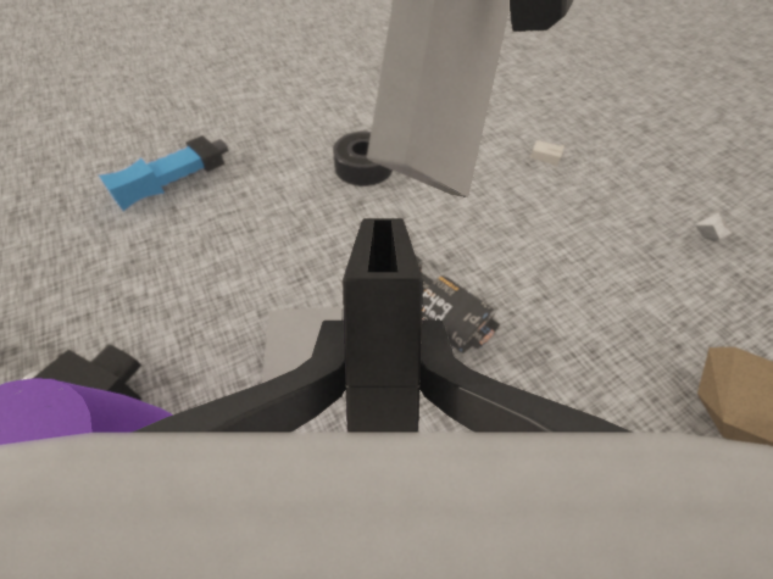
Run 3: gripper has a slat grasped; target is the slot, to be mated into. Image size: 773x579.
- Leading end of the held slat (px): (436, 186)
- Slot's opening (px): (382, 238)
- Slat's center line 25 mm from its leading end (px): (471, 14)
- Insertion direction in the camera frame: [0.00, 0.95, 0.31]
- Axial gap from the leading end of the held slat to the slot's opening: 12.7 mm
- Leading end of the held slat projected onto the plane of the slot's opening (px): (433, 262)
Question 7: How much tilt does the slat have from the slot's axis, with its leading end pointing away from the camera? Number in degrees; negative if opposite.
-6
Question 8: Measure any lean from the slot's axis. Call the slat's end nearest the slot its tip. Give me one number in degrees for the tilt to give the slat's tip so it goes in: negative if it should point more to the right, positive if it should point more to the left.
-10°
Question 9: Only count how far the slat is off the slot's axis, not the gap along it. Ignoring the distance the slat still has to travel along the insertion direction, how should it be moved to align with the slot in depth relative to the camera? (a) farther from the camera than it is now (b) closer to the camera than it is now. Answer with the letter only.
a
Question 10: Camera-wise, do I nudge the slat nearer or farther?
farther
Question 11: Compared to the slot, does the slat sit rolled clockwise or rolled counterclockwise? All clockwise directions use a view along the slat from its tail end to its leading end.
Clockwise
